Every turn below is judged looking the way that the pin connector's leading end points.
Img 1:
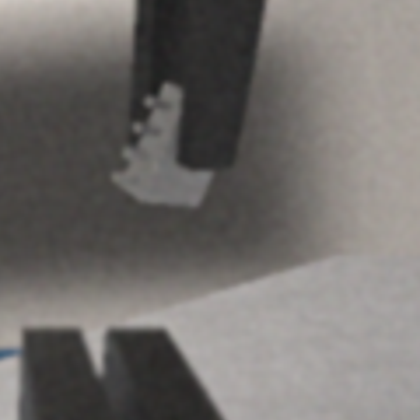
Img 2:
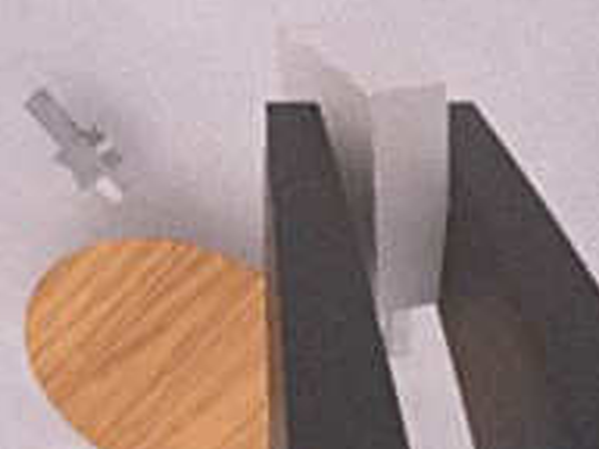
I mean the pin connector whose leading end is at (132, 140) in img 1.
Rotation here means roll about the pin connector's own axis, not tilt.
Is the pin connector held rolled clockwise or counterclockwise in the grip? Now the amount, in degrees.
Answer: 13° counterclockwise
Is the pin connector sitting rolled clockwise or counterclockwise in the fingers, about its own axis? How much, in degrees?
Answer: 13° counterclockwise
